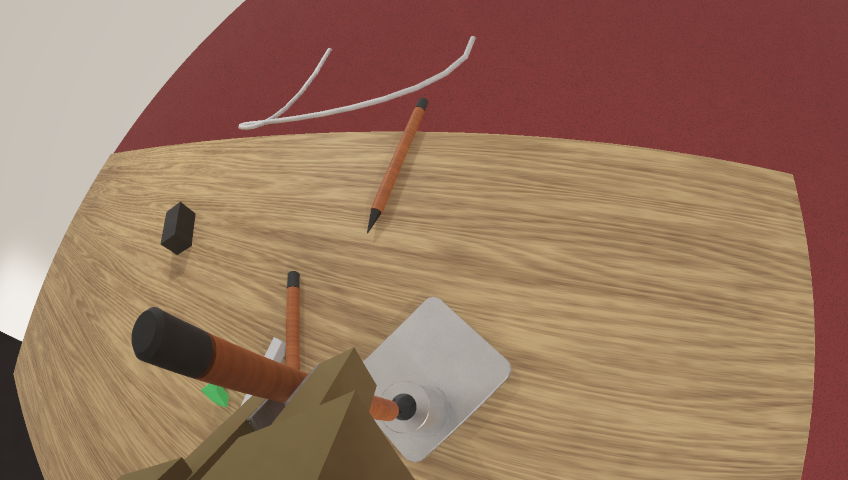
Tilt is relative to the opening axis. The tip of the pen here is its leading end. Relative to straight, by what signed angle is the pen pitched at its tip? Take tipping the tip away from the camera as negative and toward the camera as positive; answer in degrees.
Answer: -3°

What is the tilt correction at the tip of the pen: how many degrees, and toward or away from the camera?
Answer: 3° toward the camera

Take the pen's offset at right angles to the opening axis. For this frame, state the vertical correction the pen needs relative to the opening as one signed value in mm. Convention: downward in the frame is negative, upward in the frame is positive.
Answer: +3.0 mm

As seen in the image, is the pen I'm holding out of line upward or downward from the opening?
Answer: downward

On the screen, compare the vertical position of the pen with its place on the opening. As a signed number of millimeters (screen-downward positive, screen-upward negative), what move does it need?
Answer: -3.0 mm
